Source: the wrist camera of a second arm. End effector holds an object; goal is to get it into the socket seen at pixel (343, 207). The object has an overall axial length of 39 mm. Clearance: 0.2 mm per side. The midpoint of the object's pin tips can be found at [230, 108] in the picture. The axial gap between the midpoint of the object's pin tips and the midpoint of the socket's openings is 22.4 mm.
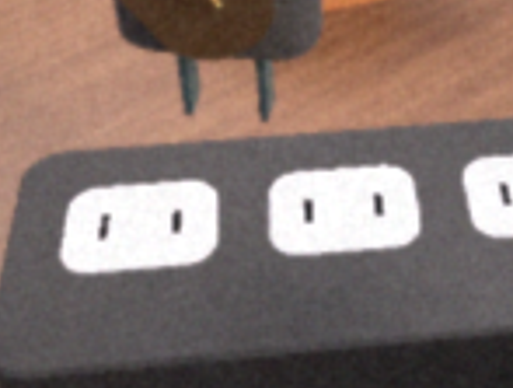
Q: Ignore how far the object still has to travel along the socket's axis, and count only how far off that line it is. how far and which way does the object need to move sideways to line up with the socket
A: 17.9 mm right
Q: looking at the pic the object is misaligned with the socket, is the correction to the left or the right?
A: to the right
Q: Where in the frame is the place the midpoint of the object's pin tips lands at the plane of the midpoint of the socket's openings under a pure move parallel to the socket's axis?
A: [243, 204]
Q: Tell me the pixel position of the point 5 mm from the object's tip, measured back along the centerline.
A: [228, 86]
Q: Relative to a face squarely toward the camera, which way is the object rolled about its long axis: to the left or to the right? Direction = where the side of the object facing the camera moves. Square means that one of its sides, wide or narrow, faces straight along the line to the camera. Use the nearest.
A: Left
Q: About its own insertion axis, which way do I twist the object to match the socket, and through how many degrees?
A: Counterclockwise, through 11 degrees.
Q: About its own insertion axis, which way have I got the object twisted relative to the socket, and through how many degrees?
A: Clockwise, through 11 degrees.
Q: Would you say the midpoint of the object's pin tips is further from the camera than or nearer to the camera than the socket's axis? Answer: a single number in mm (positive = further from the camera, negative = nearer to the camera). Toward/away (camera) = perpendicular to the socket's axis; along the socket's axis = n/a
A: 3.5
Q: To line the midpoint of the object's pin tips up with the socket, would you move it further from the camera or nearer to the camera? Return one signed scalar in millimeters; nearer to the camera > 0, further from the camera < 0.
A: 3.5
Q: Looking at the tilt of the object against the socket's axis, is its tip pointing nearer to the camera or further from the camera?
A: Further
